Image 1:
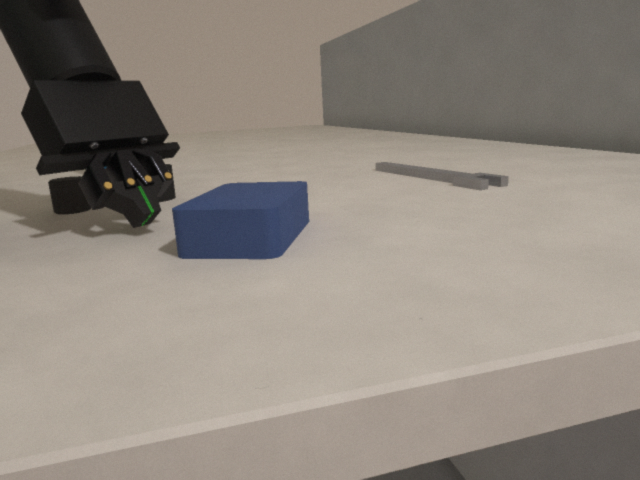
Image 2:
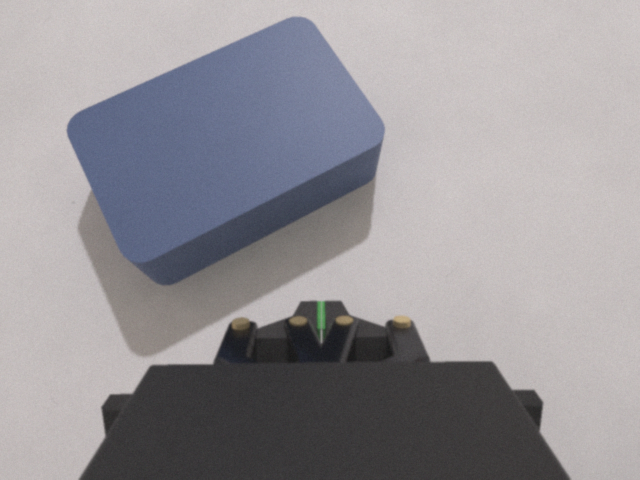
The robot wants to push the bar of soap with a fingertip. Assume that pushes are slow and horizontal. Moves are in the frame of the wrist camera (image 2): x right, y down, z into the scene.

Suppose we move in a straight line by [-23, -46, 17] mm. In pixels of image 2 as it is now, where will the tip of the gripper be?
[255, 184]

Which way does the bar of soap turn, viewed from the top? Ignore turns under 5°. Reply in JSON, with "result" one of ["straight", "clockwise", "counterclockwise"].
{"result": "straight"}

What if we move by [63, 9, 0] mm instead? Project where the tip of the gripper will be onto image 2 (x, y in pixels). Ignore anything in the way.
[527, 356]

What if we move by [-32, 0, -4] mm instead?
[214, 330]
